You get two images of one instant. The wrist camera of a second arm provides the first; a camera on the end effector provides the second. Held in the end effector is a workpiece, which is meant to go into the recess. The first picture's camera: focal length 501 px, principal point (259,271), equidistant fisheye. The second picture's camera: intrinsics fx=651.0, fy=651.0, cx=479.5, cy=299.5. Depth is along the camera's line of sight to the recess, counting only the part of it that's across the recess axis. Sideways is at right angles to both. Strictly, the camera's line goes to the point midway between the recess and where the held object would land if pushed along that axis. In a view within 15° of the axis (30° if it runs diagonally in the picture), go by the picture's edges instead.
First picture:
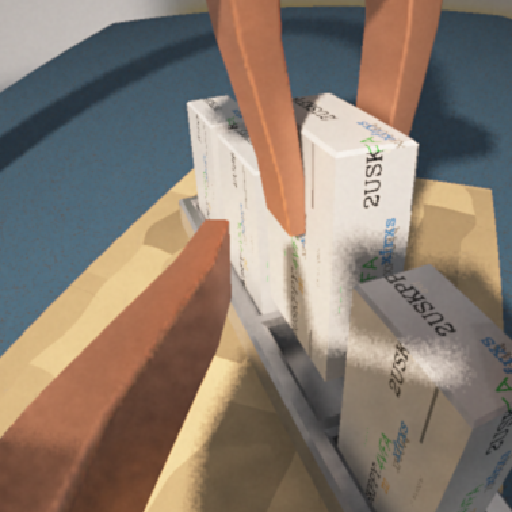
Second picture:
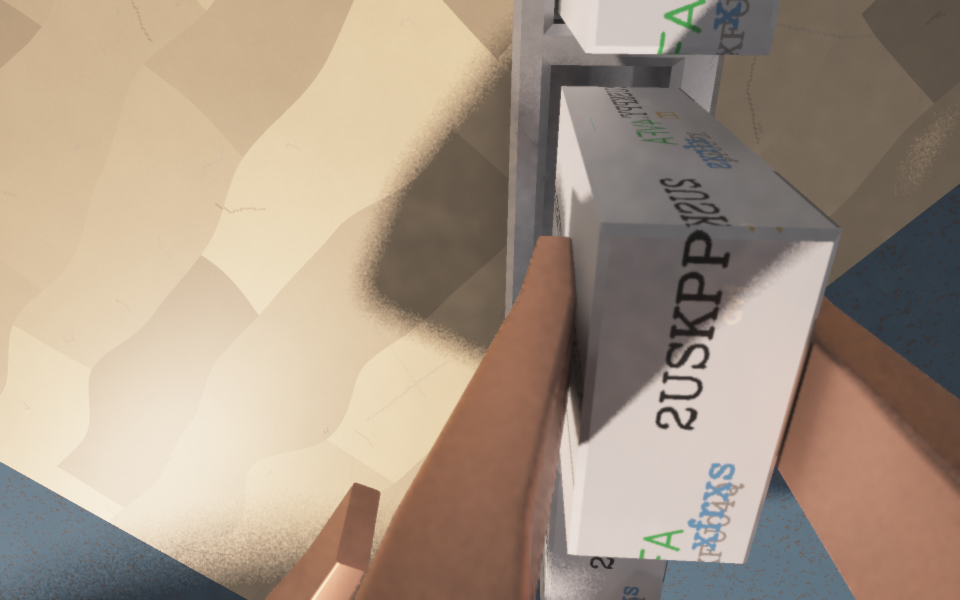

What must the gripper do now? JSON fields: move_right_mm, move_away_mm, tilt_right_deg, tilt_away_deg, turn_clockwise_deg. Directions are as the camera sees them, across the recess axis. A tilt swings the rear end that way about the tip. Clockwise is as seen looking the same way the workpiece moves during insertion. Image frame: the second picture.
{"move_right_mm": 0.1, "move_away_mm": -0.1, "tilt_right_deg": 0, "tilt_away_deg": 0, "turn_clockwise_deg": 0}
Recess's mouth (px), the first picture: (324,355)
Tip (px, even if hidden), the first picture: (326,328)
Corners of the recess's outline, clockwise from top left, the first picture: (267,324), (326,306), (389,389), (321,414)
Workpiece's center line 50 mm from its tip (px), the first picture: (331,192)
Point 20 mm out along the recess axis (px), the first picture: (326,311)
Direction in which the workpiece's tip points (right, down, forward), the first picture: [0.05, 0.81, 0.59]
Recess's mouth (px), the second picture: (601,178)
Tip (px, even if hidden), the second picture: (608,198)
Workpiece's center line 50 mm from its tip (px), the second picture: (650,320)
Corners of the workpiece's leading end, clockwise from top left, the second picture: (566,90), (673,92), (645,291), (553,289)
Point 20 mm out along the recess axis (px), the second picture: (612,209)
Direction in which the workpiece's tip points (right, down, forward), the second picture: [0.06, -0.47, 0.88]
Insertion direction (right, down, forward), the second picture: [0.06, -0.46, 0.88]
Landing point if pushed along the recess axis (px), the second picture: (601,179)
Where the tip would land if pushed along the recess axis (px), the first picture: (324,355)
